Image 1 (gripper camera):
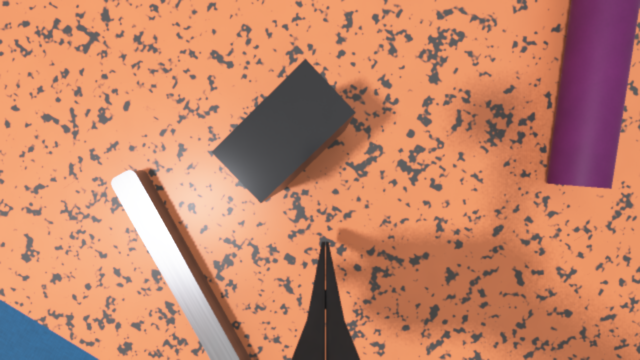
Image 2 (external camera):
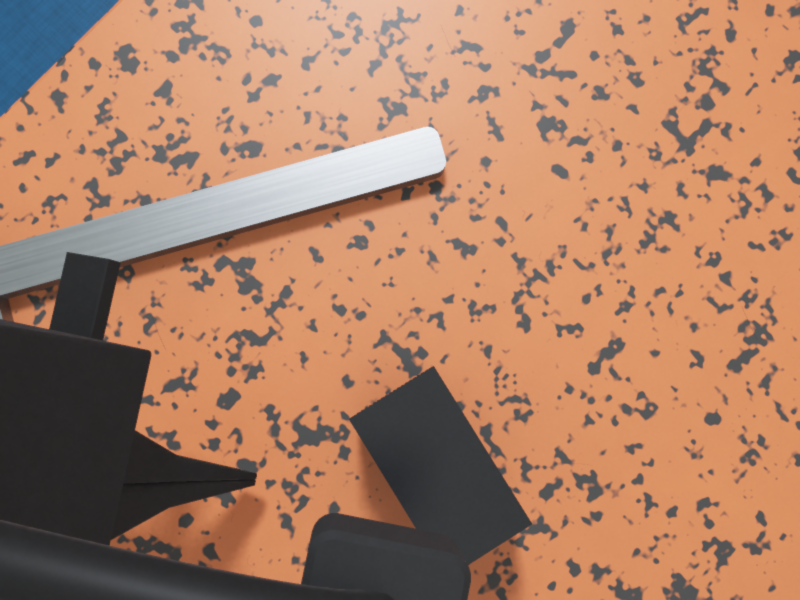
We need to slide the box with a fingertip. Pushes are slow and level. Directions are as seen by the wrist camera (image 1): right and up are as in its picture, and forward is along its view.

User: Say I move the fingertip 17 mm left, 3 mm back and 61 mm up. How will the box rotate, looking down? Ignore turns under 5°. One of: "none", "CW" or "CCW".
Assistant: none

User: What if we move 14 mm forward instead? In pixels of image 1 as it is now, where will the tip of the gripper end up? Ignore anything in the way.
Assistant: (324, 241)

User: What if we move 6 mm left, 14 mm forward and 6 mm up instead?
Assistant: (315, 233)

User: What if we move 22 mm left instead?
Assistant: (291, 246)

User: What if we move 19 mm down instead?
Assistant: (325, 275)

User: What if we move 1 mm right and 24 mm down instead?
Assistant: (326, 283)
